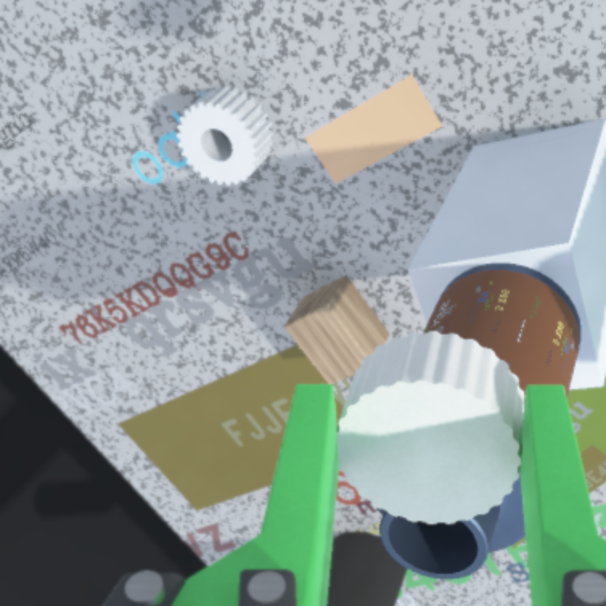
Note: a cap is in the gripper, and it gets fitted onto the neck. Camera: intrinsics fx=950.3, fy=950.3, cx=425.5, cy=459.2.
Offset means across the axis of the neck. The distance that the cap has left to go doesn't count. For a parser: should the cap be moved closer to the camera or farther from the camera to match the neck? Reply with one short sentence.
It should be moved farther from the camera.
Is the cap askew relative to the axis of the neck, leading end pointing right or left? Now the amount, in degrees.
6 degrees left
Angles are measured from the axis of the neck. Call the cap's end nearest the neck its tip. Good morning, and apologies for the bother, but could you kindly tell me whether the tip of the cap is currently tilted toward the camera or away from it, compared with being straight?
Away
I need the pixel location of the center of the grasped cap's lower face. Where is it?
[437, 405]
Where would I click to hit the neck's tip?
[432, 542]
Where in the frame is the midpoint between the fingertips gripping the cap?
[429, 423]
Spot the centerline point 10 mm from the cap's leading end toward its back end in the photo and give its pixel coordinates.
[429, 443]
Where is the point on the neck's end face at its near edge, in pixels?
[446, 506]
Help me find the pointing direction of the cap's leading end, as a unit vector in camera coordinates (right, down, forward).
[0.13, -0.65, 0.75]
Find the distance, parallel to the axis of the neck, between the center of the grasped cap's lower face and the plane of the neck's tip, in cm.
1.1 cm
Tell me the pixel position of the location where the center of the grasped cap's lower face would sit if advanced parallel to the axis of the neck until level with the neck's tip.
[452, 369]
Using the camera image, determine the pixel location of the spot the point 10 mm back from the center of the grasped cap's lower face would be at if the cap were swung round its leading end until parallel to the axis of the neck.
[422, 442]
